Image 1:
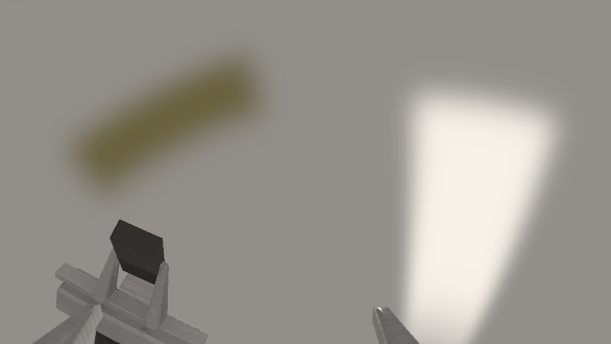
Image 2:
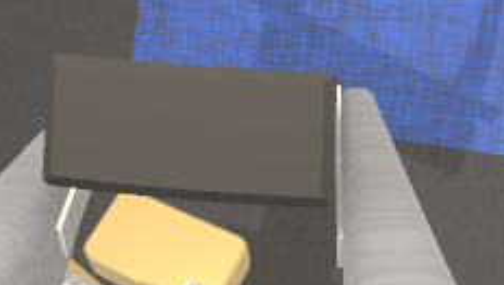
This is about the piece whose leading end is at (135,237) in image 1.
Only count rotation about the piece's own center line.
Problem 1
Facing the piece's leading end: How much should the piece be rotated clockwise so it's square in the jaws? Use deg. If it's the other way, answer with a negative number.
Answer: +2.7
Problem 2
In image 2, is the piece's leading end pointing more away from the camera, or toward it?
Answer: away
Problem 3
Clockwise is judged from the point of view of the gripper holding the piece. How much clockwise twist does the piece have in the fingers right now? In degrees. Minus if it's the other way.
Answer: +2.7
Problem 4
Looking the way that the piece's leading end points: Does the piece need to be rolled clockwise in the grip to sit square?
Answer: no
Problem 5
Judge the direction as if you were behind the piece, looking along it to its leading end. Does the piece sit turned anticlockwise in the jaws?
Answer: no
